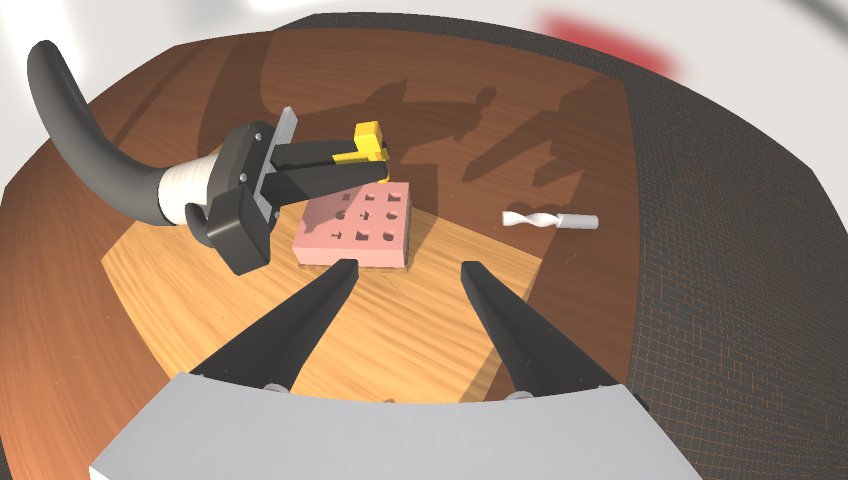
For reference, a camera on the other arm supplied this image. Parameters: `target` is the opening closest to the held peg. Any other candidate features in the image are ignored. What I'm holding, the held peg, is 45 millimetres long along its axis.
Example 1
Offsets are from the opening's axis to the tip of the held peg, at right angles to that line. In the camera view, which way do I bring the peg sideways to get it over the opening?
To the right

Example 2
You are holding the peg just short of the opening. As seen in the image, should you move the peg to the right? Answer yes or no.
Yes

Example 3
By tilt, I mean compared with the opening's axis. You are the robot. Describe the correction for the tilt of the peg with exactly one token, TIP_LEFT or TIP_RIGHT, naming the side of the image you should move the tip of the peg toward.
TIP_LEFT

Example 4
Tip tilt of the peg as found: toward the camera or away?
As found, the tip is tilted 11° away from the camera.

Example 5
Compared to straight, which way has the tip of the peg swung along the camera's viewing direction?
Away from the camera

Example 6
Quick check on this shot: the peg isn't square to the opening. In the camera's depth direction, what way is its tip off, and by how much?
Away from the camera, 11°
